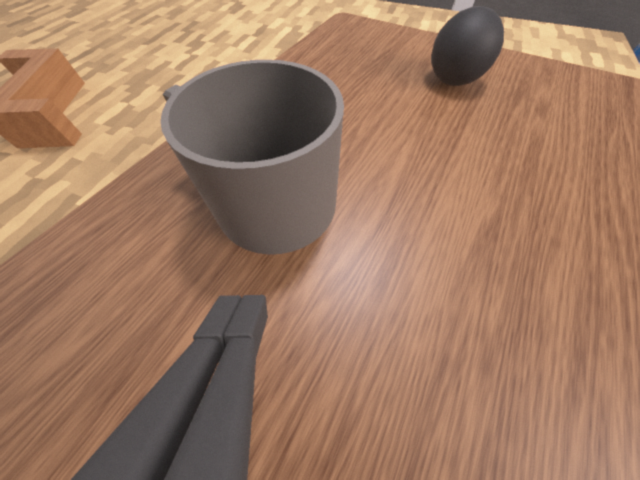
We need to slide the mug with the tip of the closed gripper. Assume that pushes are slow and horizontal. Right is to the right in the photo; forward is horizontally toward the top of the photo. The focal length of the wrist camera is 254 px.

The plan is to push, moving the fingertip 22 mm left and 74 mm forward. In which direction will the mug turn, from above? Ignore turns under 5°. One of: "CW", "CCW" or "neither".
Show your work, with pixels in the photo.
The push goes from [243, 307] to [222, 161].
In the photo, it goes mostly up.
The center of mass is at [263, 168]. Projected to the push's height, it's at [253, 131].
The push's line passes left of the center of mass.
Pushing up, left of the center of mass, turns it clockwise.
Answer: CW

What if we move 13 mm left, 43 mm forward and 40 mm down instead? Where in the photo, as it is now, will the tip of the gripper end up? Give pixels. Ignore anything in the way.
[251, 252]

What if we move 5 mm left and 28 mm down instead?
[248, 324]
